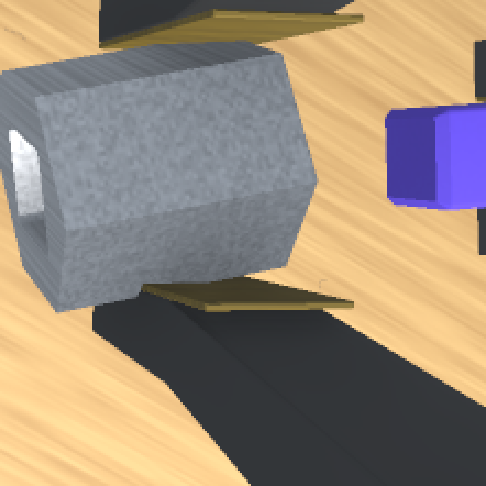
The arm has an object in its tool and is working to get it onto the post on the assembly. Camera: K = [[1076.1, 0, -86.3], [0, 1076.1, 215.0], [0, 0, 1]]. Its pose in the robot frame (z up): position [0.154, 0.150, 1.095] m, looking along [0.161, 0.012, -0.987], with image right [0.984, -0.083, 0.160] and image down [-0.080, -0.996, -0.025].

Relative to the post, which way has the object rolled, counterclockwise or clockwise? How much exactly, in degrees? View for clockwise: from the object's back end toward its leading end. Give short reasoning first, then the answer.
Across its leading end, its midline runs from (252, 41) to (258, 245)
Matched to the post, that would run from (240, 40) to (270, 250)
So it's rolled about 14° clockwise
So: 14° clockwise

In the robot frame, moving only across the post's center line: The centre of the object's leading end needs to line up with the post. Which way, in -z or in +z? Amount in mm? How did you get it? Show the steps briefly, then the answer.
Move down in the image ≈ 3.0 mm, along [0.00, -1.00, -0.04]
Move away from the camera ≈ 1.9 mm, along [0.01, 0.04, -1.00]
z: 3.0 × -0.04 + 1.9 × -1.0 = -2.0 mm
So: 2.0 mm -z

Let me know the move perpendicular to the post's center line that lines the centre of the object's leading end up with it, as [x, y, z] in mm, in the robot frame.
[0.0, -2.9, -2.0]

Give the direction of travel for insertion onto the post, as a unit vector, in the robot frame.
[1.00, 0.00, 0.01]

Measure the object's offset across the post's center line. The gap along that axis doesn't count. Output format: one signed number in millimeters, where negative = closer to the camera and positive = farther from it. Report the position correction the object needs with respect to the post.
1.9

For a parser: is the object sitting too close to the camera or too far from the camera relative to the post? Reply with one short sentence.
It is too close to the camera.

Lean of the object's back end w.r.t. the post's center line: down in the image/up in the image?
Down

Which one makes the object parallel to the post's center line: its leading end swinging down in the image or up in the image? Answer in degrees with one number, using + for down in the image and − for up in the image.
6

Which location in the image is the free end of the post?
(410, 158)

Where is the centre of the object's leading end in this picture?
(255, 146)

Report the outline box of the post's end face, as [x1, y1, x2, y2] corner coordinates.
[384, 116, 437, 202]

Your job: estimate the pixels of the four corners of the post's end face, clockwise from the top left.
(384, 117), (435, 116), (437, 202), (386, 197)

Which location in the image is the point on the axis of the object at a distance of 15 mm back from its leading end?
(139, 168)

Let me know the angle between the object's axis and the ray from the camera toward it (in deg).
65

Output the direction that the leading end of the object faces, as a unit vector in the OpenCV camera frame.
[0.98, -0.18, 0.12]

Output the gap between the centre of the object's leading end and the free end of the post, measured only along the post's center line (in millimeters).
21.7

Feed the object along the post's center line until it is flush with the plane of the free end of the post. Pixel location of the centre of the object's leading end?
(417, 134)

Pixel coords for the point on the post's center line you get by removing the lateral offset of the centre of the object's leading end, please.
(250, 171)
